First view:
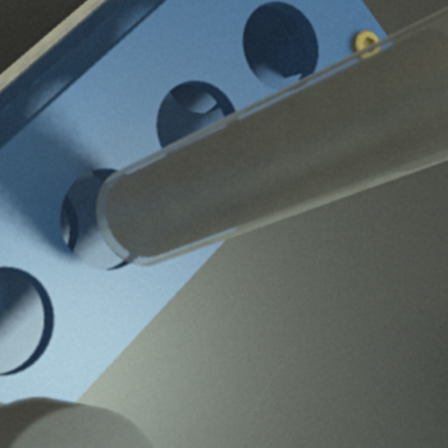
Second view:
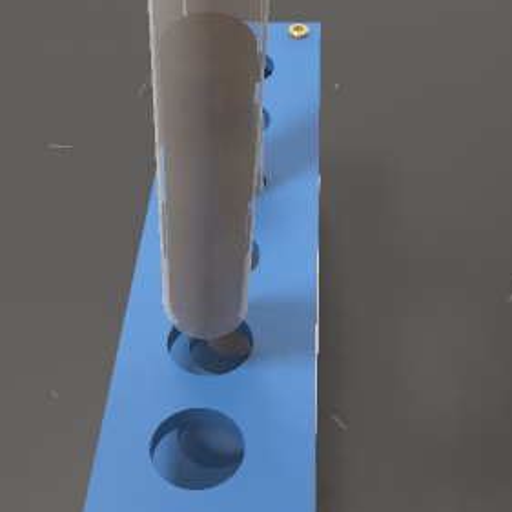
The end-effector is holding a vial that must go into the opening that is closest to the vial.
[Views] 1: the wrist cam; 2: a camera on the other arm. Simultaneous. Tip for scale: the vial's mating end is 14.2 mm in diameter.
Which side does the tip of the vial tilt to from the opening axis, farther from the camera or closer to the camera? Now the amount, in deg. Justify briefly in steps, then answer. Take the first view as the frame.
Tip at (136, 217)
50 mm back along its center line: (380, 113)
If it were straight, that would be at (356, 190)
The difference has a component of 39.9 px farther from the camera
At about 7.47 px/mm, that's 39.9 / 7.47 = 5.3 mm
Its tail end leans asin(5.3 / 50) = 6° that way, so its tip points closer to the camera
Answer: 6 degrees closer

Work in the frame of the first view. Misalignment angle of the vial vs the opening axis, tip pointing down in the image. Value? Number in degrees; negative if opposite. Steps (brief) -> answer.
Tip at (136, 217)
50 mm back along its center line: (380, 113)
If it were straight, that would be at (356, 190)
The difference has a component of 74.5 px up in the image
At about 9.46 px/mm, that's 74.5 / 9.46 = 7.9 mm
Its tail end leans asin(7.9 / 50) = 9° that way, so its tip points down in the image
Answer: 9
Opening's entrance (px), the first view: (107, 218)
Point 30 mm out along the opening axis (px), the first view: (211, 205)
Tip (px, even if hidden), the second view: (205, 305)
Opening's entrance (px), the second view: (210, 341)
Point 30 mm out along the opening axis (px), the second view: (201, 213)
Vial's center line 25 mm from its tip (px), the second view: (206, 215)
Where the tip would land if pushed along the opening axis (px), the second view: (208, 340)
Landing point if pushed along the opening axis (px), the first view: (108, 221)
